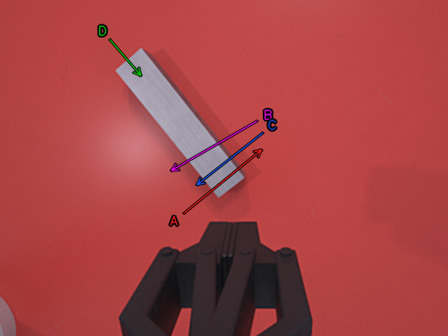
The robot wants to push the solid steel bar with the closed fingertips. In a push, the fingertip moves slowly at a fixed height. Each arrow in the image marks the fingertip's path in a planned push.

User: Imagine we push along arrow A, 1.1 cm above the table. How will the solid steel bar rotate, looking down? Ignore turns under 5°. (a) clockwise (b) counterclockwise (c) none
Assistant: b

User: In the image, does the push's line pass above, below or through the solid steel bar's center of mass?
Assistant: Below it

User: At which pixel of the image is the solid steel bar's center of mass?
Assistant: (184, 125)

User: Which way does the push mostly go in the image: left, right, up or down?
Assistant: right

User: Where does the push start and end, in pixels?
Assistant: From (183, 213) to (261, 150)
